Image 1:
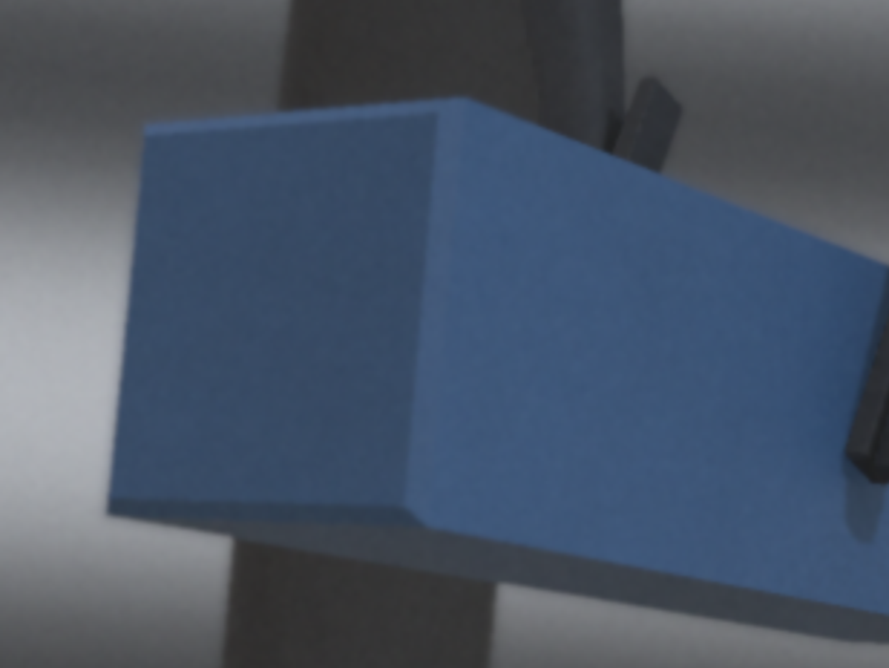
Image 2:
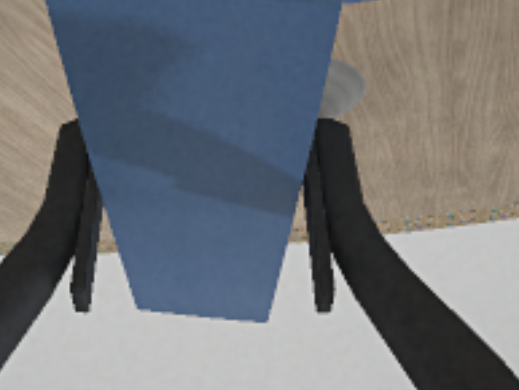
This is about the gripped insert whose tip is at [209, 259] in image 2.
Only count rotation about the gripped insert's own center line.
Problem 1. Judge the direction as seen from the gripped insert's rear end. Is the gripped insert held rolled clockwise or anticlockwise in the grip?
clockwise
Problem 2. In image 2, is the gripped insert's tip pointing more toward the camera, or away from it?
away
